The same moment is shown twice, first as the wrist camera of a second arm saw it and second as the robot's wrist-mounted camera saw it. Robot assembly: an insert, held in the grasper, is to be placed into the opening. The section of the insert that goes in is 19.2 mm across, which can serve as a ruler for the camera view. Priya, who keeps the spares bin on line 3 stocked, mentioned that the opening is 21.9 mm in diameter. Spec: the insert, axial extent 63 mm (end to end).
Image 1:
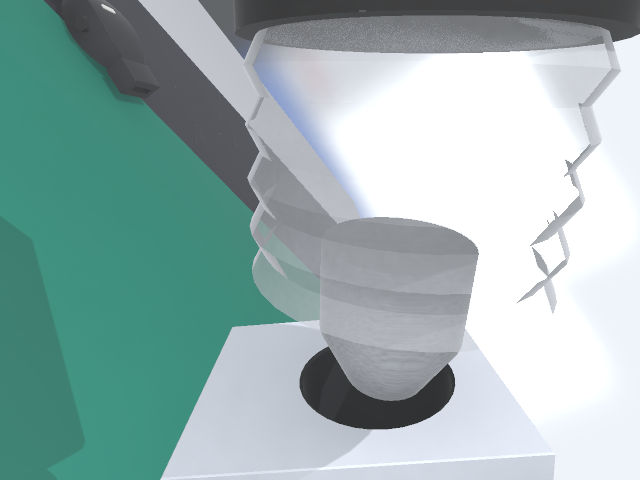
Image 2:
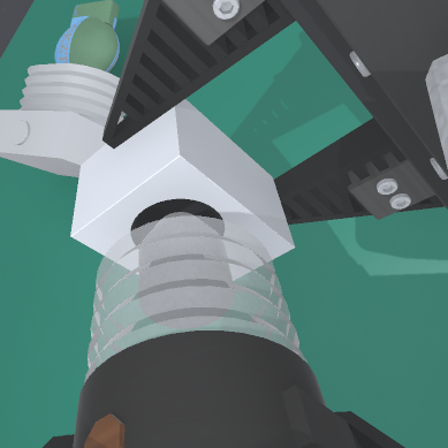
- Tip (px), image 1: (384, 371)
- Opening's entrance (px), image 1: (375, 374)
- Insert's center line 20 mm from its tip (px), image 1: (397, 244)
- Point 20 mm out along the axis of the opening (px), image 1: (366, 246)
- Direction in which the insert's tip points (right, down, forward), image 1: [-0.02, 0.93, 0.37]
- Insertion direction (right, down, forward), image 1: [0.09, 0.96, 0.26]
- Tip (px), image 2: (179, 230)
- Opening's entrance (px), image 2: (177, 232)
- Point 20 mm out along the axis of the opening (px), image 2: (183, 305)
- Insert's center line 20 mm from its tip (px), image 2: (186, 295)
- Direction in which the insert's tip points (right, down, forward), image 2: [-0.03, -0.54, 0.84]
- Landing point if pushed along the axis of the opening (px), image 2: (179, 226)
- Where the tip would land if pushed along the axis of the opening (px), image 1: (385, 380)
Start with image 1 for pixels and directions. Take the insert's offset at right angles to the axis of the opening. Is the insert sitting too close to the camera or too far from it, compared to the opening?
Too close
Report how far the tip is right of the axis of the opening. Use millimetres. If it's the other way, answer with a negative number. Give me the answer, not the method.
1.4
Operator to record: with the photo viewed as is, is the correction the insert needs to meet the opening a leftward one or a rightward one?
Leftward
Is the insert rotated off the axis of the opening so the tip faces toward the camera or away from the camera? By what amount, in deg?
6° away
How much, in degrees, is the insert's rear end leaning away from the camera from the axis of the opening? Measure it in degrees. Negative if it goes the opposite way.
-6
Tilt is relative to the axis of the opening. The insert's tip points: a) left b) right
a
